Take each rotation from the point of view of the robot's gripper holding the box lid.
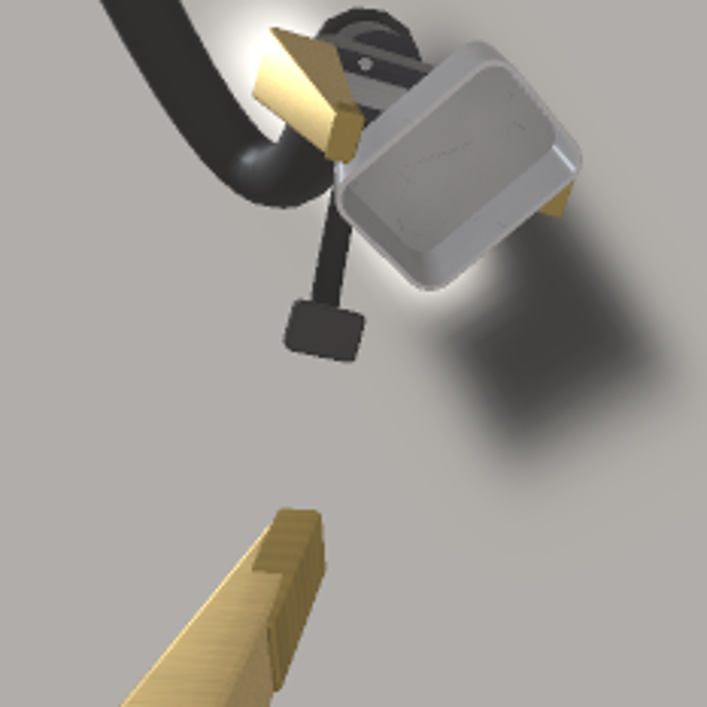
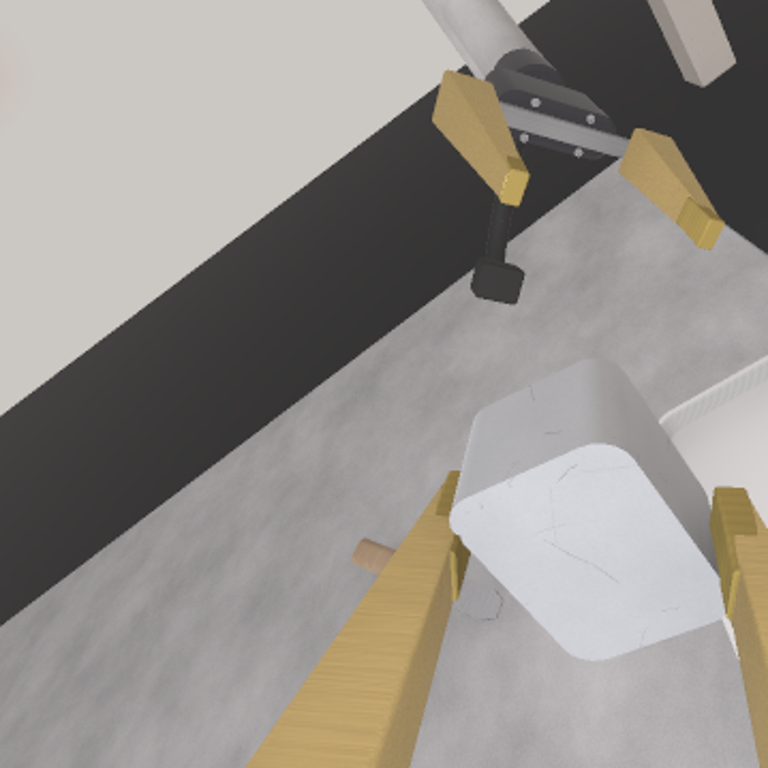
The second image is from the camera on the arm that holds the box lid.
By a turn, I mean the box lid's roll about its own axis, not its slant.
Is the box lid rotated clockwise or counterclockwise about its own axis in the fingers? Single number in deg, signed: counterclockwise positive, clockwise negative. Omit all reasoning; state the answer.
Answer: 32
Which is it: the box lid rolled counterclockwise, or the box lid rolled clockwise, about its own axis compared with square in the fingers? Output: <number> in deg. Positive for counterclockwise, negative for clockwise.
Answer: 32
